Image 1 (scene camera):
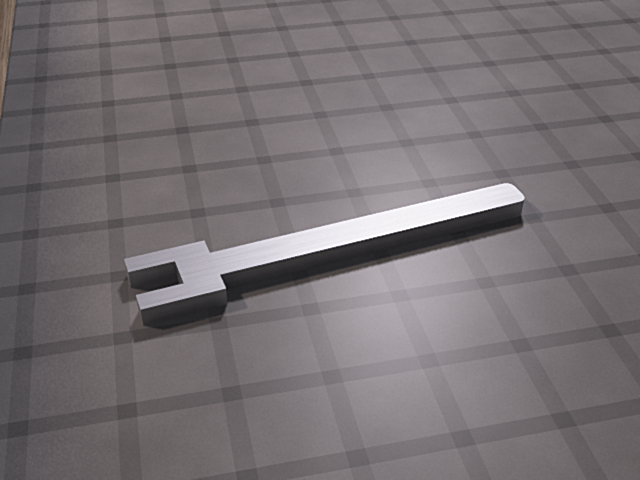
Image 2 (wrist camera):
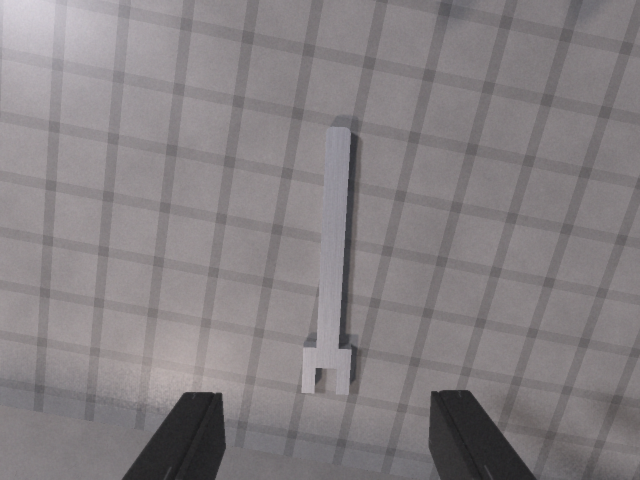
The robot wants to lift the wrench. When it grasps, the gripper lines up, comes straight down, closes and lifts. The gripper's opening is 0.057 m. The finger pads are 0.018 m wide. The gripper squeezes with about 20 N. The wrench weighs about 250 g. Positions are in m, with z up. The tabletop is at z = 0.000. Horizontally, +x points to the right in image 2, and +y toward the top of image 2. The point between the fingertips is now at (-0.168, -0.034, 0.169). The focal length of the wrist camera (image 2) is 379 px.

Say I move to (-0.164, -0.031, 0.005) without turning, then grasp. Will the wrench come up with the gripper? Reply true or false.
true

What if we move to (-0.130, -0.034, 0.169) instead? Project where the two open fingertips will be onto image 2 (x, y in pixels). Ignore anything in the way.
(361, 420) and (567, 419)

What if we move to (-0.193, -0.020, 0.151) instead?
(157, 345) and (337, 344)

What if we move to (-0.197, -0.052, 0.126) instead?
(182, 389) and (325, 388)

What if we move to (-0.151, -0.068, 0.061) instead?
(305, 349) and (404, 348)

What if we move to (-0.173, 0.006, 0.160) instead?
(207, 274) and (411, 272)

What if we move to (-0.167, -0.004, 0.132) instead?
(250, 279) and (409, 278)

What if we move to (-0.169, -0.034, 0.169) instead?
(222, 420) and (427, 418)
